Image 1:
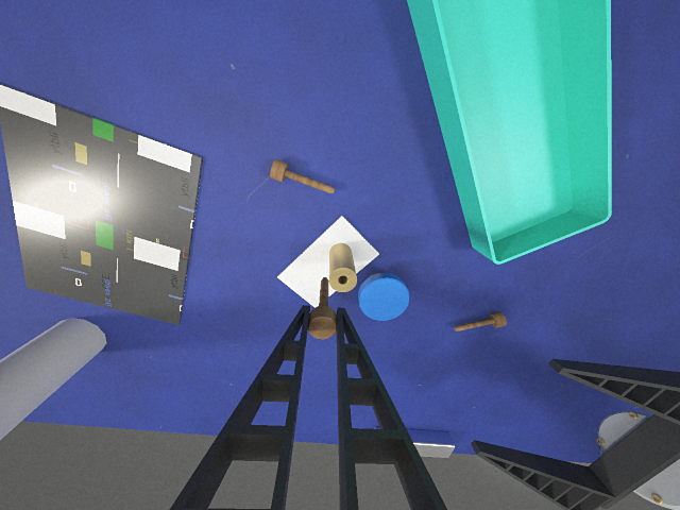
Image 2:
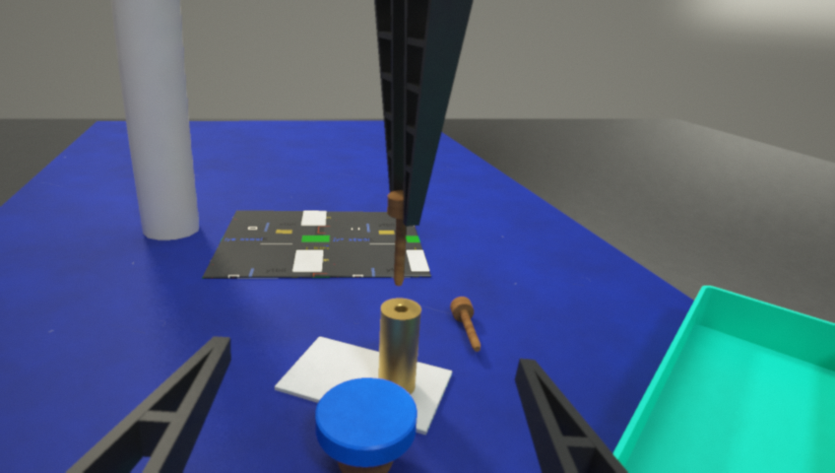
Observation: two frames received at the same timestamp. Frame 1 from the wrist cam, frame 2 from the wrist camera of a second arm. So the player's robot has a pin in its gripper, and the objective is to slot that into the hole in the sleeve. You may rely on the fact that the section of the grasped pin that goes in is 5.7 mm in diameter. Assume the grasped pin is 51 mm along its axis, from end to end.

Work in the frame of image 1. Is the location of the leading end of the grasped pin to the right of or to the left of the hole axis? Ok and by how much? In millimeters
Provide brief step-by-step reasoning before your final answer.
Leading end at (324, 279), hole at (343, 280)
Gap along the axis ≈ 6.5 mm
Pushed straight in, it lands at (325, 275)
Its miss has a component of 17.8 px to the left
Scale that way ≈ 1.34 px/mm
Offset = 17.8 / 1.34 = 13.3 mm
=> left, 13.3 mm
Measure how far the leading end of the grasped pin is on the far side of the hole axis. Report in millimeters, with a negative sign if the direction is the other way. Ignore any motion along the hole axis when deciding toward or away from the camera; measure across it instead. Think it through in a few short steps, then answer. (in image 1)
Image 1: leading end at (324, 279), hole at (343, 280)
Image 2: leading end at (398, 284), hole at (401, 308)
Let g be the gap along the axis, d the offset away from image 1's camera, and s the offset to the right in image 1
s ≈ -13.2 mm
In image 1 it looks -1.7 mm out along the axis: 0.5 g + 0.86 d + 0.06 s = -1.7
In image 2 it looks 12.9 mm out along the axis: 0.85 g - 0.25 d - 0.46 s = 12.9
Solving: g = 6.6 mm, d = -4.9 mm
=> -4.9
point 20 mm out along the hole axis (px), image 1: (344, 295)
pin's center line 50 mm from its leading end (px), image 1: (322, 327)
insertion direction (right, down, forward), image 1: [-0.03, -0.40, 0.91]
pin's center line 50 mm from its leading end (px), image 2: (402, 197)
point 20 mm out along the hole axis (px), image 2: (403, 274)
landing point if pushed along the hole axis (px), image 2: (397, 294)
